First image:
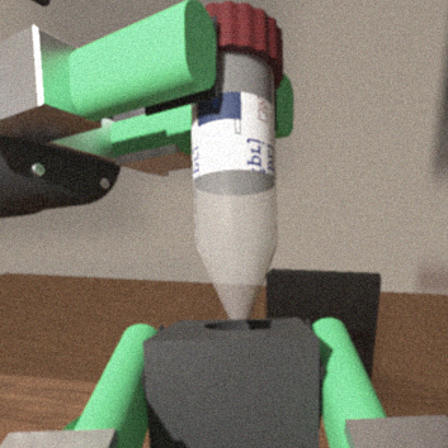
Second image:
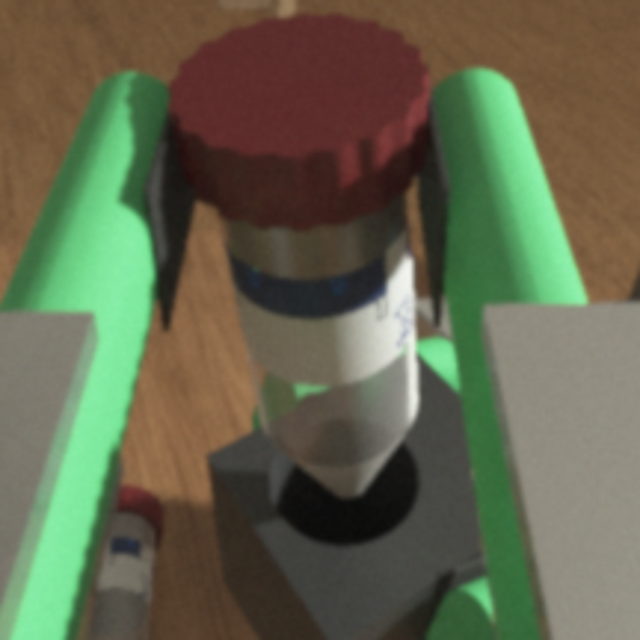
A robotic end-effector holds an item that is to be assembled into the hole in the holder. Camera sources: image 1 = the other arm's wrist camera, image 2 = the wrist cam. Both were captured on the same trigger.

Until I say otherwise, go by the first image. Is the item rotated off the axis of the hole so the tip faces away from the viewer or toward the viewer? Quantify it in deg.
5 degrees toward
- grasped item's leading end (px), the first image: (240, 319)
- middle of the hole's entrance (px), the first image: (246, 324)
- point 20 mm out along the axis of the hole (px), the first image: (244, 268)
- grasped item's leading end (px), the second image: (348, 480)
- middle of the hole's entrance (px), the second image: (344, 478)
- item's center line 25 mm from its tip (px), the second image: (338, 401)
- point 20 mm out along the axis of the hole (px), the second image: (344, 411)
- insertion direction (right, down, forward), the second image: [-0.01, 0.84, 0.55]
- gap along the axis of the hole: 2.1 mm
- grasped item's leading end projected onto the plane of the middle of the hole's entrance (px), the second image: (348, 487)
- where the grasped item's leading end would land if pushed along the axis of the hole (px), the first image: (240, 324)
